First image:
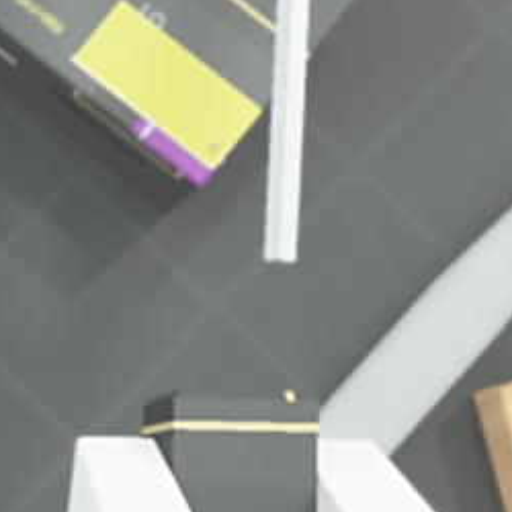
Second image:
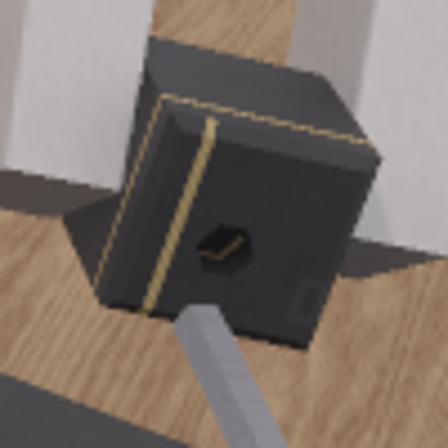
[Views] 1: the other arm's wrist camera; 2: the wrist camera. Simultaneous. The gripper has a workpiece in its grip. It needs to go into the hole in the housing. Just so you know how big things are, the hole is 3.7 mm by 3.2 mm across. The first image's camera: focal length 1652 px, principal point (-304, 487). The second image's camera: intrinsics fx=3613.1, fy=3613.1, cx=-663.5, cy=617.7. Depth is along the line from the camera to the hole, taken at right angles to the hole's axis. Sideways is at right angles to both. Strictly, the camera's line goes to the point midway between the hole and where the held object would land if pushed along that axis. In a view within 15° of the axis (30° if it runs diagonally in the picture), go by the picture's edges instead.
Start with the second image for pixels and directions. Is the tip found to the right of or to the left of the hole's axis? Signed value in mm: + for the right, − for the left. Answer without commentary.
-3.3
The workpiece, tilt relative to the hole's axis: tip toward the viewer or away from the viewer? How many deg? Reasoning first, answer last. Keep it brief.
Tip at (199, 324)
10 mm back along its center line: (231, 392)
If it were straight, that would be at (235, 395)
The difference has a component of 4.9 px toward the viewer
At about 16.12 px/mm, that's 4.9 / 16.12 = 0.3 mm
Its rear end leans asin(0.3 / 10) = 2° that way, so its tip points away from the viewer
Answer: away, 2°
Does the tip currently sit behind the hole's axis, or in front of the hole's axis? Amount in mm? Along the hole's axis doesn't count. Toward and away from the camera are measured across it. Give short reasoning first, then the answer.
The second image: tip at (199, 324), hole at (225, 251)
The first image: tip at (279, 262), hole at (232, 395)
Let g be the gap along the axis, d the offset away from the second image's camera, and s the offset to the right in the second image
s ≈ -3.3 mm
In the second image it looks 3.0 mm out along the axis: 0.43 g + 0.9 d + 0.02 s = 3.0
In the first image it looks 13.2 mm out along the axis: 1.0 g - 0.04 d + 0.06 s = 13.2
Solving: g = 13.3 mm, d = -2.9 mm
Answer: in front, 2.9 mm
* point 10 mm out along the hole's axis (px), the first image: (234, 295)
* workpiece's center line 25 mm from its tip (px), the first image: (292, 9)
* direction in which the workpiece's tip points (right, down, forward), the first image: [-0.05, 1.00, 0.01]
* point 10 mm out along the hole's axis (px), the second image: (260, 315)
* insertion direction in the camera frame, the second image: [0.01, -0.46, 0.89]
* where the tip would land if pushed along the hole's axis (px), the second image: (155, 238)
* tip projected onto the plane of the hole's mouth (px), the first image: (277, 397)
